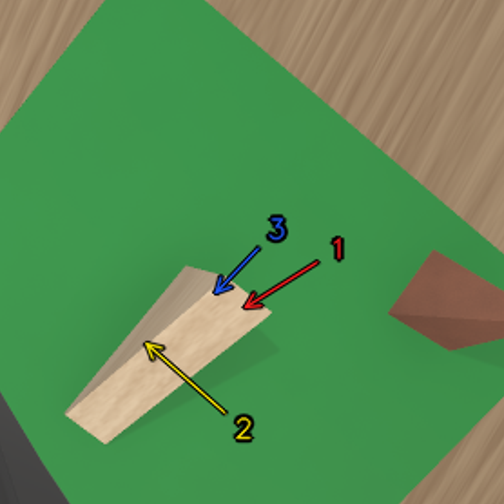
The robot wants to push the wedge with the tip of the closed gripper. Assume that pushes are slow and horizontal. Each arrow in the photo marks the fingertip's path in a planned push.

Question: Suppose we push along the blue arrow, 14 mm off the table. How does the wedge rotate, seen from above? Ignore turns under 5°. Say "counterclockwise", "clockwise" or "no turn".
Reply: no turn
